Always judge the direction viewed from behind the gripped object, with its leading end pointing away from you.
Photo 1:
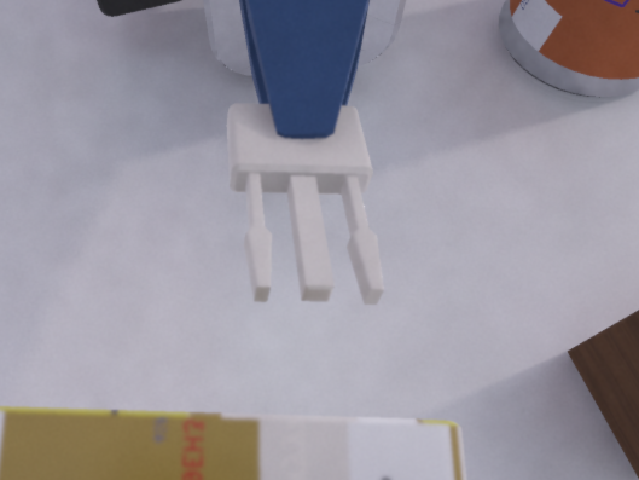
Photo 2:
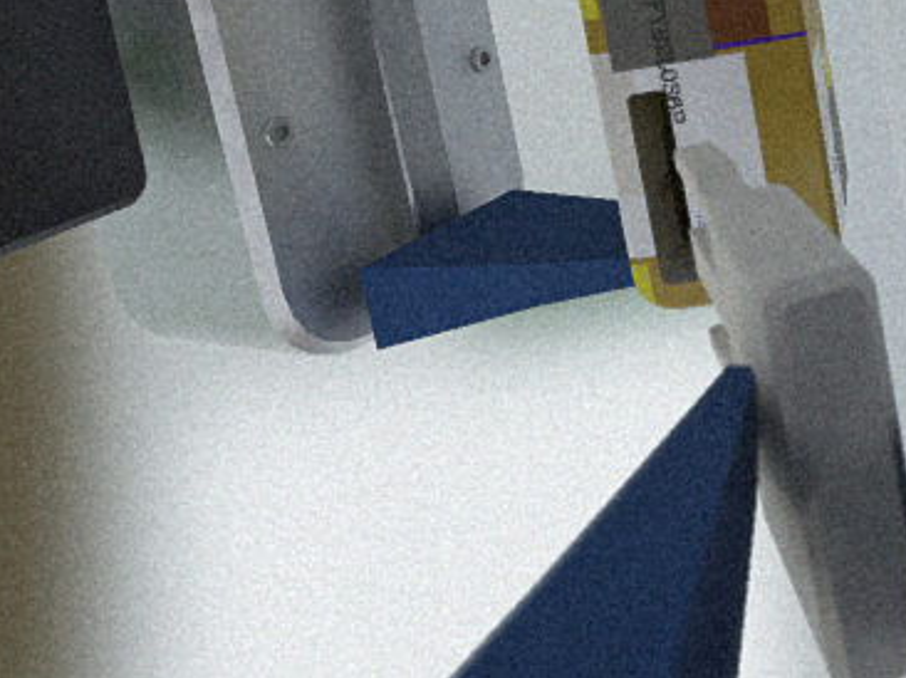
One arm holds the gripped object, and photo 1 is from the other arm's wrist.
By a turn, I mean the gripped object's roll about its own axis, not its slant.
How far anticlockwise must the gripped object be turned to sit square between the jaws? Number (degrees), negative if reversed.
-11
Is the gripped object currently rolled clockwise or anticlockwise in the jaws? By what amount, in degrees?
anticlockwise, 11 degrees
